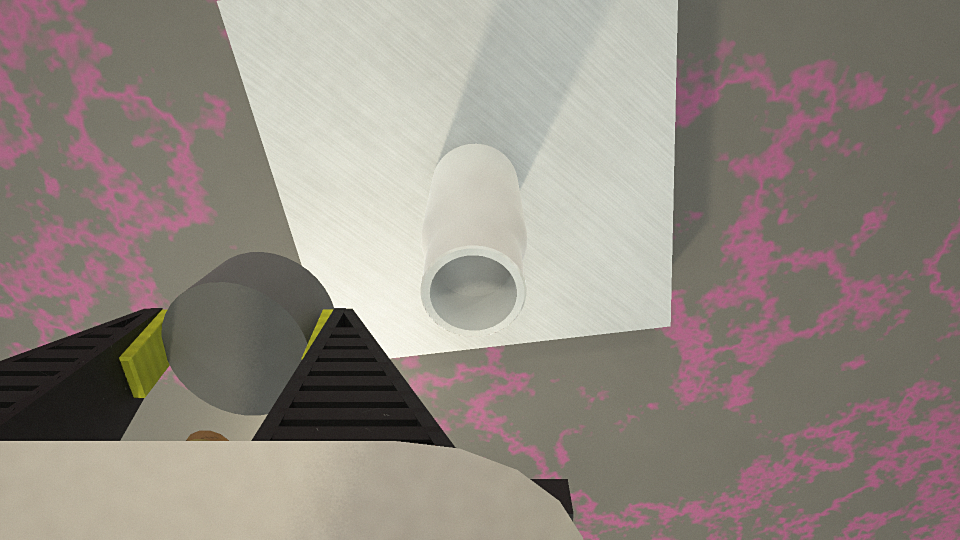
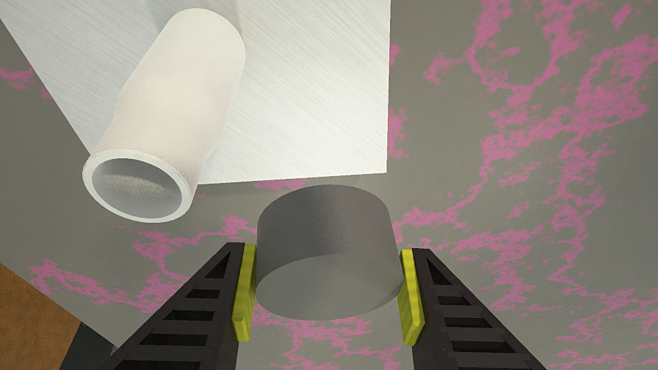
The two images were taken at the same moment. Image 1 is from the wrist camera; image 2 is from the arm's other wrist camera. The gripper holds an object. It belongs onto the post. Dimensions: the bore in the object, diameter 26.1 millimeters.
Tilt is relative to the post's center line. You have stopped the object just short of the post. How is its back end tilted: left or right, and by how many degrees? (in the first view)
Left, 7°
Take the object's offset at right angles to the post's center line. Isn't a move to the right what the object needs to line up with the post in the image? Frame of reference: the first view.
Yes
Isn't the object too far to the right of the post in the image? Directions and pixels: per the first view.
No
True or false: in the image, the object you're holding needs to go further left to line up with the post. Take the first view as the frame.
False
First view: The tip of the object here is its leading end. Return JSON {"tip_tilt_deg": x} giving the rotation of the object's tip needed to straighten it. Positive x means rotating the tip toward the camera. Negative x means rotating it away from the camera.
{"tip_tilt_deg": 3}
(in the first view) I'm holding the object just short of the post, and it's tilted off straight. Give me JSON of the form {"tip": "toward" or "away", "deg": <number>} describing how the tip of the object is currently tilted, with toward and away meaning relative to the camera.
{"tip": "away", "deg": 3}
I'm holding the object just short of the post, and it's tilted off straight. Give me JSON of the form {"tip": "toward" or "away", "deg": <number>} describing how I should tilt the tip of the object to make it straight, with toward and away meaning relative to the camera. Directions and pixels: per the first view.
{"tip": "toward", "deg": 3}
